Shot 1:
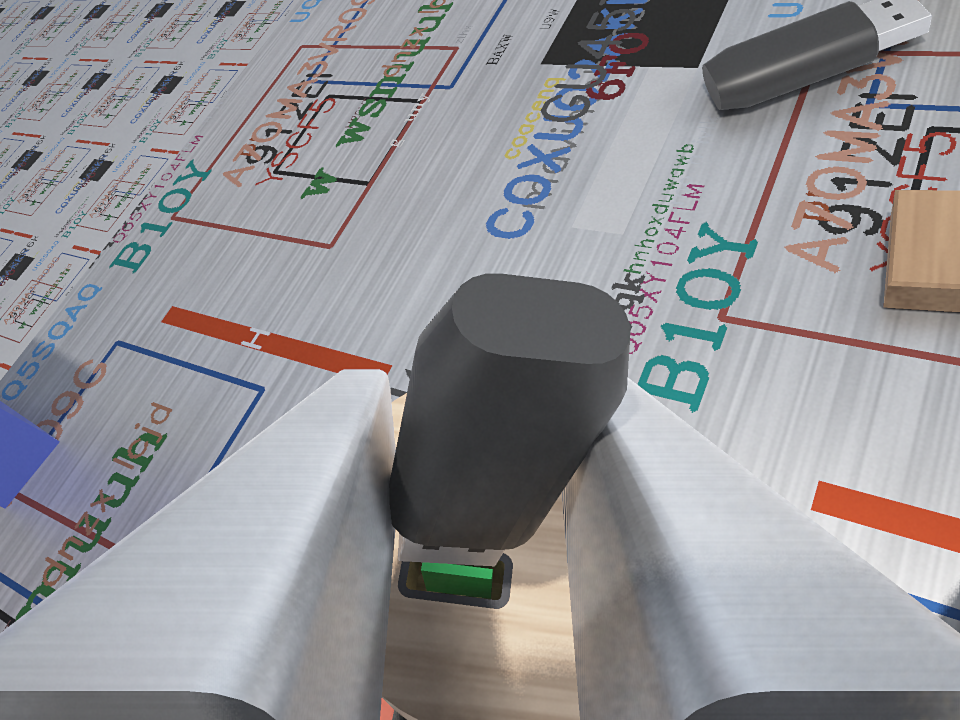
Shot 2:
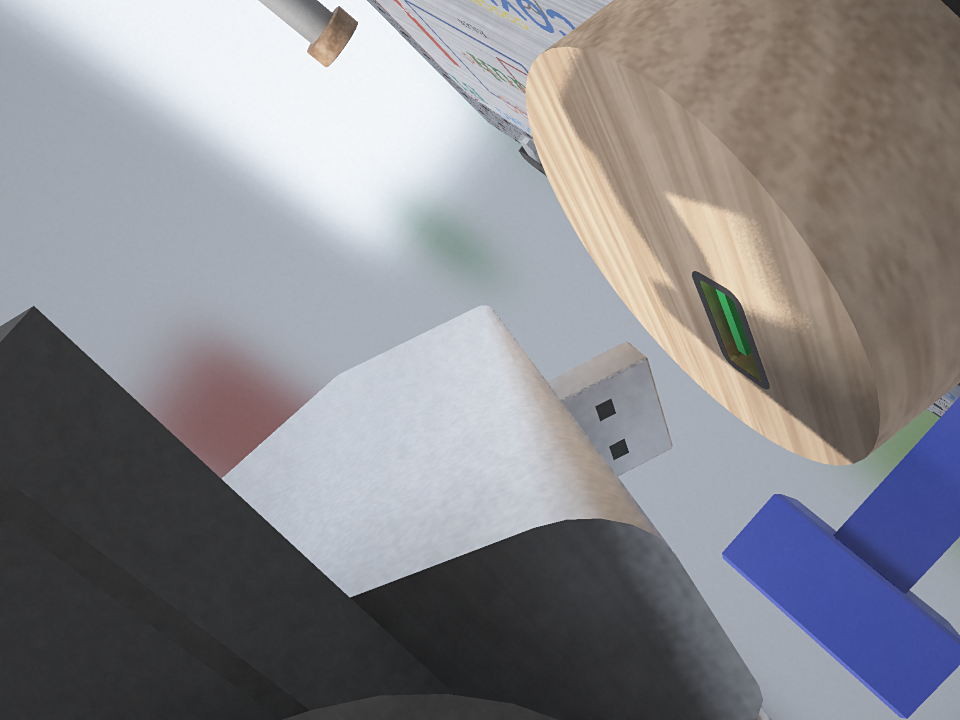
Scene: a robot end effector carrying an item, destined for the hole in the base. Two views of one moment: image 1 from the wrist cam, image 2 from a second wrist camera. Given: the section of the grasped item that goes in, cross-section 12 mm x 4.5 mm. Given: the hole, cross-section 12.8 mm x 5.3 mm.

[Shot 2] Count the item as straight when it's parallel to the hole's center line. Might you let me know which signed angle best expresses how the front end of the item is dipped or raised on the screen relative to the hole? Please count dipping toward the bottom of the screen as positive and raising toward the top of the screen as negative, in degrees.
+10°
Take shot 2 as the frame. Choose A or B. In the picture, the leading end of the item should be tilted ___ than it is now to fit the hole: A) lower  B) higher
B
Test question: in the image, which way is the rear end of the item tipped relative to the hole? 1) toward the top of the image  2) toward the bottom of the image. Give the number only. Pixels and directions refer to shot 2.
1
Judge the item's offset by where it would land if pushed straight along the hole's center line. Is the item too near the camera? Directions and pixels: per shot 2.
No
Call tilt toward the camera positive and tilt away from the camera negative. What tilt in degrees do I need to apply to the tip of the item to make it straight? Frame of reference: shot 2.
+5°
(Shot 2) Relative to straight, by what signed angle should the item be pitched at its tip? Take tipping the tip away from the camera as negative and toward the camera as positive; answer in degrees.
+5°
